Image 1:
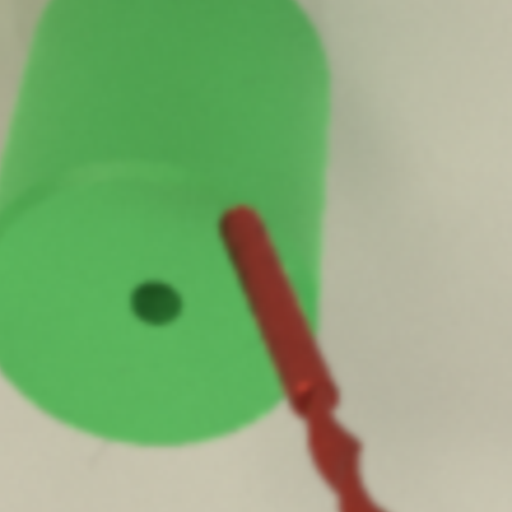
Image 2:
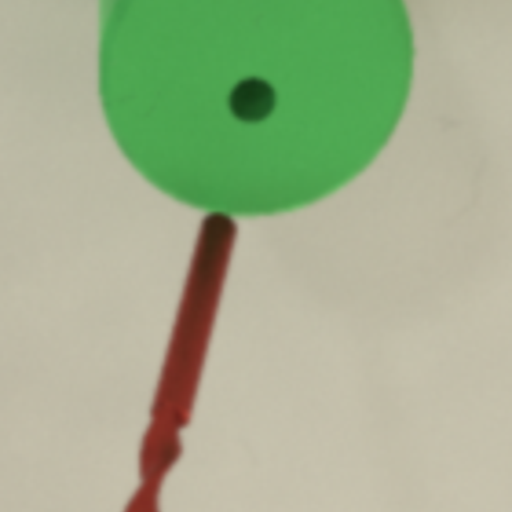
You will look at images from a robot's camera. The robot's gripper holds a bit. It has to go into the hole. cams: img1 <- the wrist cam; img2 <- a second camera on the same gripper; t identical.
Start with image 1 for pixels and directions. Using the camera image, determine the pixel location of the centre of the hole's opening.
(156, 303)

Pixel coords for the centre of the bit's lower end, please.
(239, 223)

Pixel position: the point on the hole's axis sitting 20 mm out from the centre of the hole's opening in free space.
(132, 463)

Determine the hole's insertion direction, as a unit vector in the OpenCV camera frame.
[-0.02, -0.70, 0.71]

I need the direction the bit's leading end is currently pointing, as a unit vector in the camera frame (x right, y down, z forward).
[-0.29, -0.63, 0.72]

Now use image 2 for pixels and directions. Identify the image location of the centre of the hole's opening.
(252, 100)

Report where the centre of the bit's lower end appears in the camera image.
(219, 225)

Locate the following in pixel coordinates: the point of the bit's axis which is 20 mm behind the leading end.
(180, 376)

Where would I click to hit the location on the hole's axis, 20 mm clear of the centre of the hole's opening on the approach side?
(268, 215)

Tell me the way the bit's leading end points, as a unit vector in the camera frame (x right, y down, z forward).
[0.20, -0.80, 0.56]

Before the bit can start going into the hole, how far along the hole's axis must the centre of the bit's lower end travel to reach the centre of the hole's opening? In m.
0.0020 m

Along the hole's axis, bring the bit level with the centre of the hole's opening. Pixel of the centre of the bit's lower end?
(218, 213)

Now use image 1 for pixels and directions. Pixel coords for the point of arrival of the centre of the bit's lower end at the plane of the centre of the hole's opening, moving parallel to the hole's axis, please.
(240, 209)

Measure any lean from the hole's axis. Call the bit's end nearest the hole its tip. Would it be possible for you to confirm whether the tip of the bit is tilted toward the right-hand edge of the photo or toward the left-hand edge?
It is tilted toward the left-hand edge.

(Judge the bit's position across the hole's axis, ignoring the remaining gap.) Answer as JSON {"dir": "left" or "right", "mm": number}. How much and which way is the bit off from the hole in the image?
{"dir": "right", "mm": 5.6}

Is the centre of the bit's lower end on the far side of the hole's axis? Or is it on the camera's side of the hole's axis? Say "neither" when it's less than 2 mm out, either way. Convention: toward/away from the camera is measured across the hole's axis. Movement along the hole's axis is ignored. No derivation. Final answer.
camera's side

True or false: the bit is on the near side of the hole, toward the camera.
True

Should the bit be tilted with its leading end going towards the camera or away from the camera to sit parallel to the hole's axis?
towards

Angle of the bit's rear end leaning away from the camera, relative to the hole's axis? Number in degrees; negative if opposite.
-6
